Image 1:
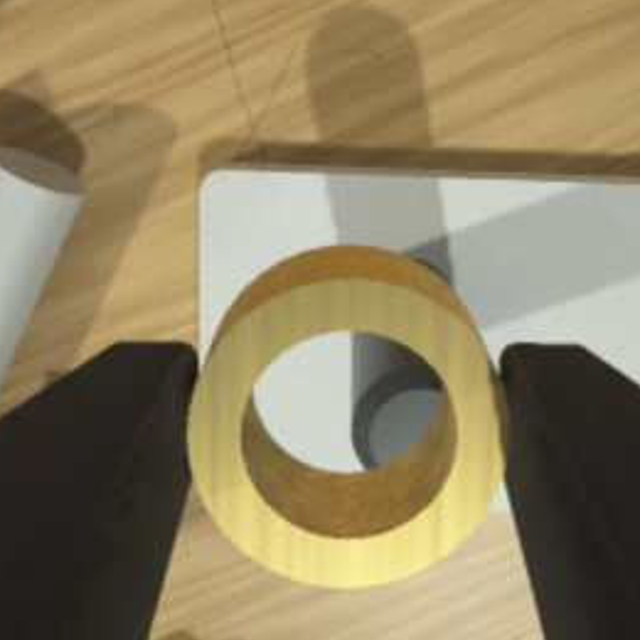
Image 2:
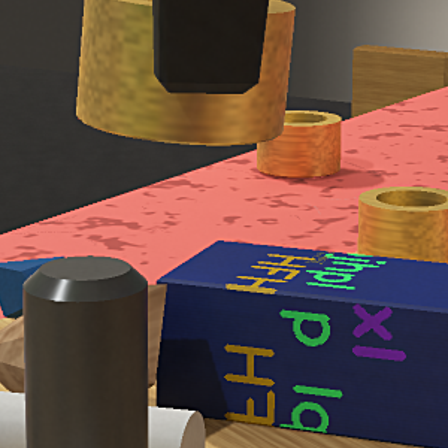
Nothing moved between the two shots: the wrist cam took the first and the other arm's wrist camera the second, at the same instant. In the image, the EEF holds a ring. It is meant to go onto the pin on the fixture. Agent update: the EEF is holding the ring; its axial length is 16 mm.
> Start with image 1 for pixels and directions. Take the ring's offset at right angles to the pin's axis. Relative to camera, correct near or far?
Far
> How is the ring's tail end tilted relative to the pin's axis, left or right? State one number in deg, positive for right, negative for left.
1
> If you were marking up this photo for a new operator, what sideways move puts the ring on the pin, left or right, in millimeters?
Right, 6.8 mm
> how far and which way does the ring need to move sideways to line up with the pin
6.8 mm right
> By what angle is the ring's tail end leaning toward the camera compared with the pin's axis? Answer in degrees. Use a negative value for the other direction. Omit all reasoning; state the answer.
5
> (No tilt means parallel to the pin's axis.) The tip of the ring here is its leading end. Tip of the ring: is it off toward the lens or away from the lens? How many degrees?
Away from the lens, 5°
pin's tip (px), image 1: (420, 437)
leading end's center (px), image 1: (347, 381)
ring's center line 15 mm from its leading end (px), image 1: (349, 433)
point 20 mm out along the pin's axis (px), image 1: (431, 524)
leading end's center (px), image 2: (180, 123)
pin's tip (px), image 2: (85, 267)
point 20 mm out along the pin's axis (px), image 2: (83, 103)
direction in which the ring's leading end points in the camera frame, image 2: [-0.10, 0.98, 0.18]
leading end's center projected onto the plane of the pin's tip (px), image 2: (180, 247)
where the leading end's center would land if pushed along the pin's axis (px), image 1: (348, 326)
